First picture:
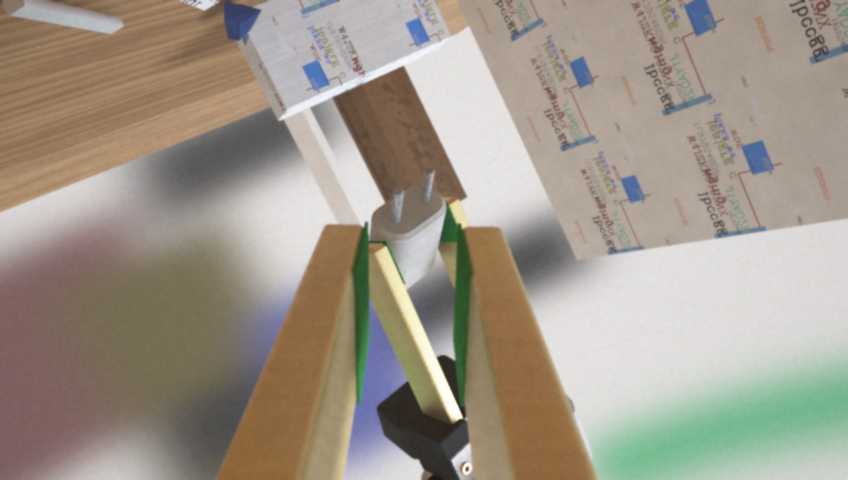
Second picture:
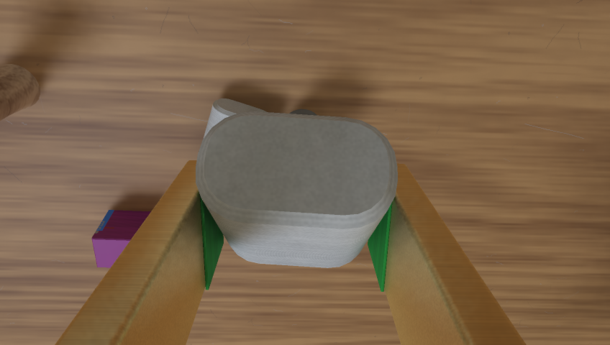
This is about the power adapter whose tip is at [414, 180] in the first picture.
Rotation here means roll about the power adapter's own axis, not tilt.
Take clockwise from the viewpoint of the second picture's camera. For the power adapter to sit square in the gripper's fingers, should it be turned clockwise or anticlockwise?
Anticlockwise
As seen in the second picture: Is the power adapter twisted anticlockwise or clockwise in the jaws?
Clockwise
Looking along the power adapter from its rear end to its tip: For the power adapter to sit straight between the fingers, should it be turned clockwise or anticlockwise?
Anticlockwise
